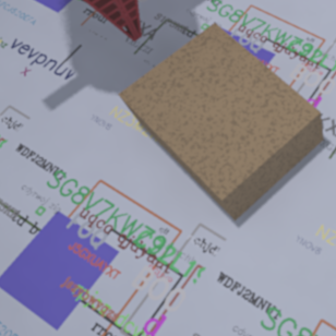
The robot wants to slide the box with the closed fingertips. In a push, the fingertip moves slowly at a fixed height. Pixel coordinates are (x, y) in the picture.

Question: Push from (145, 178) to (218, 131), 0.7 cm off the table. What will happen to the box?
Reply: It slides along with almost no turn.

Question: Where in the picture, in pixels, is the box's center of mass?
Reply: (224, 117)
